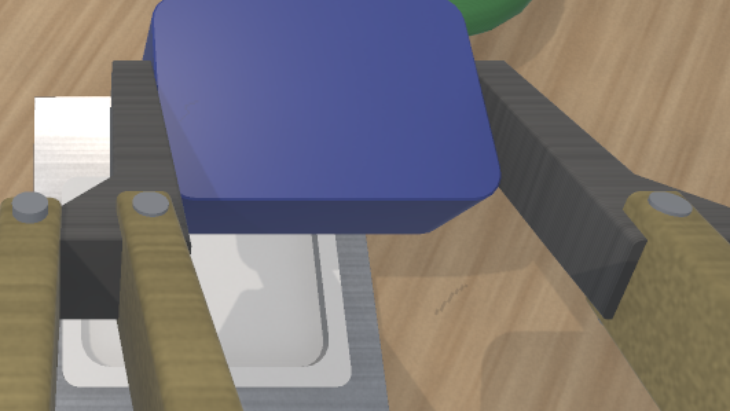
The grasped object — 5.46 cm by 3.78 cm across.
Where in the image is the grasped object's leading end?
[286, 137]
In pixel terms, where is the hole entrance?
[201, 277]
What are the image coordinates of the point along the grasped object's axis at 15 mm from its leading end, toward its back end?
[308, 106]
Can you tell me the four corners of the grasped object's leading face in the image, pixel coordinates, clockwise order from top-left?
[138, 49], [411, 49], [449, 234], [147, 234]
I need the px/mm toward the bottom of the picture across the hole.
4.4
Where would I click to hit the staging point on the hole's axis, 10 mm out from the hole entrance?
[208, 271]
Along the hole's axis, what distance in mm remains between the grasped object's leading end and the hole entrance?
Can't tell exactly from nearly end-on: probably 37 to 58 mm. A look from the side would settle it.
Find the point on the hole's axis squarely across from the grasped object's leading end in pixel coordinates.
[241, 245]
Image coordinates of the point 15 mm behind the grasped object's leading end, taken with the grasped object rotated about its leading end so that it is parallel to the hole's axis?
[308, 112]
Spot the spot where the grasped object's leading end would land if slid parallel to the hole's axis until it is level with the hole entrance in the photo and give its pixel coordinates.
[237, 190]
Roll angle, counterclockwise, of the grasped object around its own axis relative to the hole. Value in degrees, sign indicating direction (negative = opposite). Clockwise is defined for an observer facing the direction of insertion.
0
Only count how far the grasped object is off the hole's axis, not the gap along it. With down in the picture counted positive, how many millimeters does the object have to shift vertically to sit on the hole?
20.6 mm
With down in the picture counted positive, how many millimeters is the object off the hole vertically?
-20.6 mm
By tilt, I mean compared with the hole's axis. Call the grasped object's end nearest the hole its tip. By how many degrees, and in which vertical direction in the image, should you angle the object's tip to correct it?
4° up
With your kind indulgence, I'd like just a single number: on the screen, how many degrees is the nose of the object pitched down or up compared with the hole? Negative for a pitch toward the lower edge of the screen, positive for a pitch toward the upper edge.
-4°
